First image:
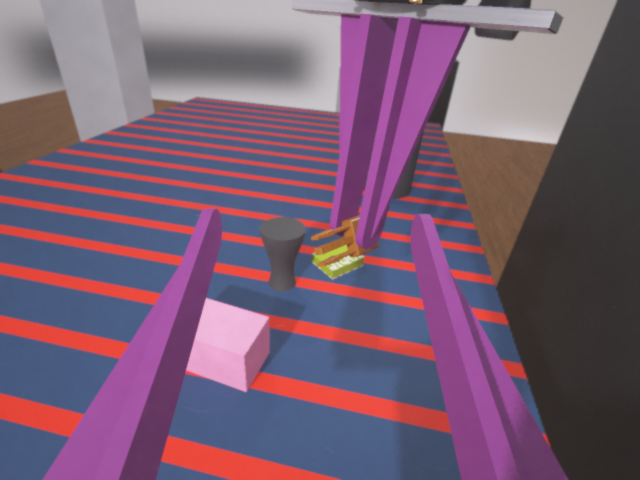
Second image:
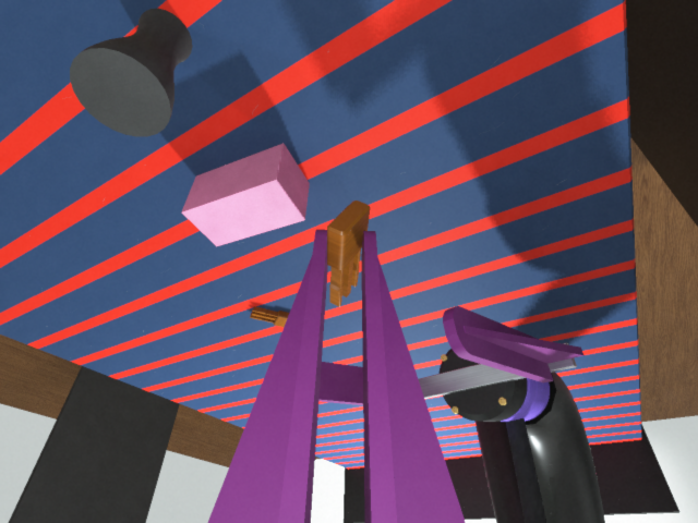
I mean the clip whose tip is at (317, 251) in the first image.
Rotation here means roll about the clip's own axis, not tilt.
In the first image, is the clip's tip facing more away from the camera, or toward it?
toward
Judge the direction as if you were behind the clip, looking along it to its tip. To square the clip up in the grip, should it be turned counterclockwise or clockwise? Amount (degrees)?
counterclockwise, 30°
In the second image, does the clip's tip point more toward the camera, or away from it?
away
